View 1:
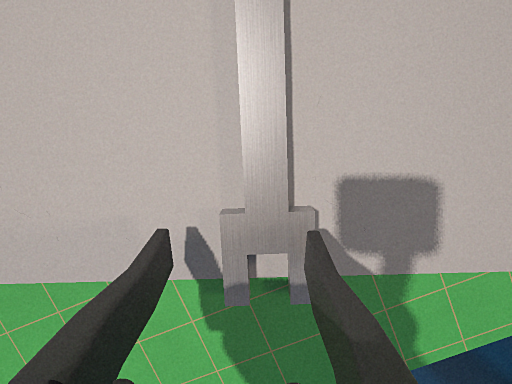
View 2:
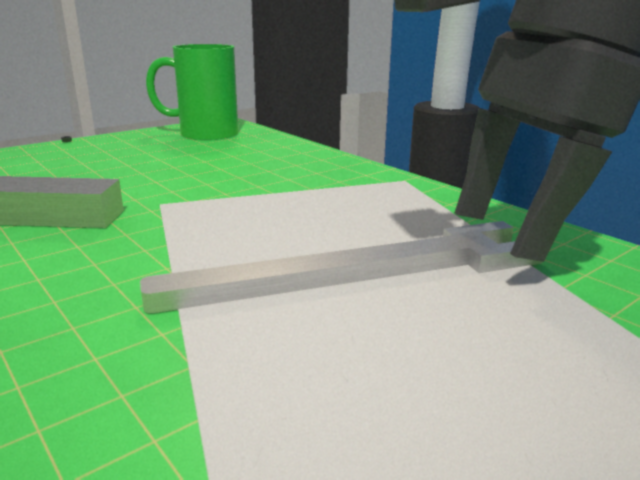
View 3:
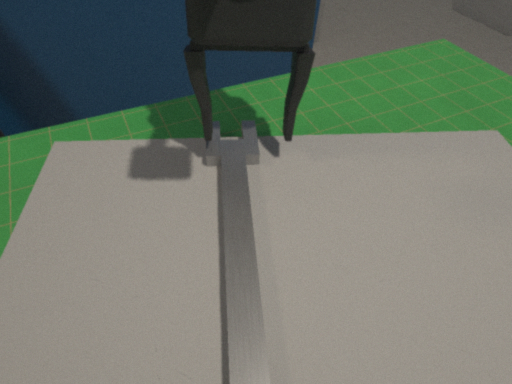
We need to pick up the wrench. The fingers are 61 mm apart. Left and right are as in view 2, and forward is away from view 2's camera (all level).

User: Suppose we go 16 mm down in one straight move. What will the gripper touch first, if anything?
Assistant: The wrench
